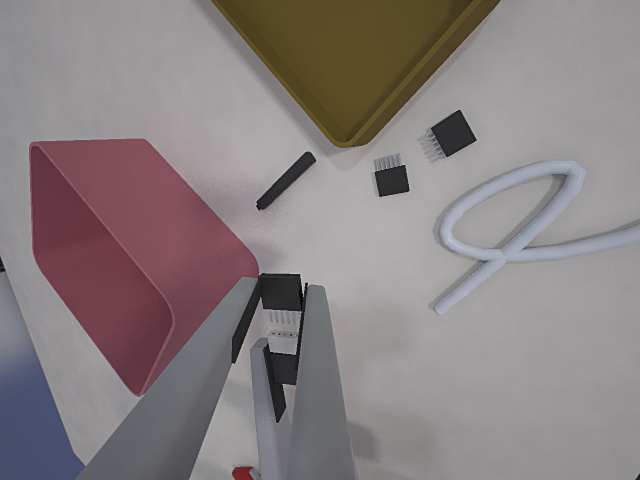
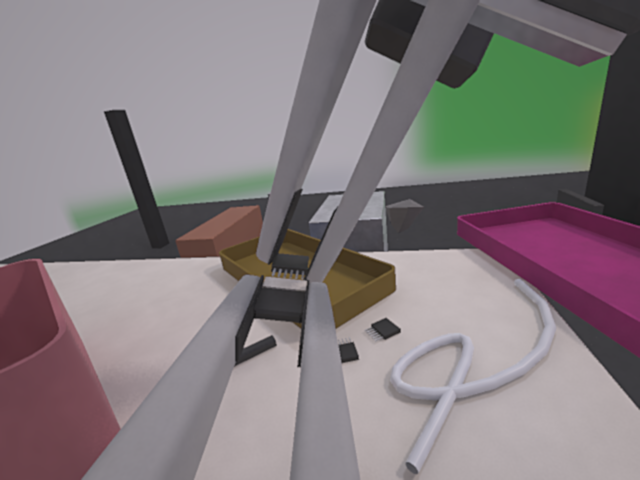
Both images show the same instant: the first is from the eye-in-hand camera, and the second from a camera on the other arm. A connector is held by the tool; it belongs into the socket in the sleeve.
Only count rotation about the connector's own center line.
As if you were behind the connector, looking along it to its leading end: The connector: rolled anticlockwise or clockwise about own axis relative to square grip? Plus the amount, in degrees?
clockwise, 17°
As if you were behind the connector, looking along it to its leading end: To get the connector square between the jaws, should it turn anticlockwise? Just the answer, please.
yes
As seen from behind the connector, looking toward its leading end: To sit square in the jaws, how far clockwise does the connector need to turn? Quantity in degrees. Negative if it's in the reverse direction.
-17
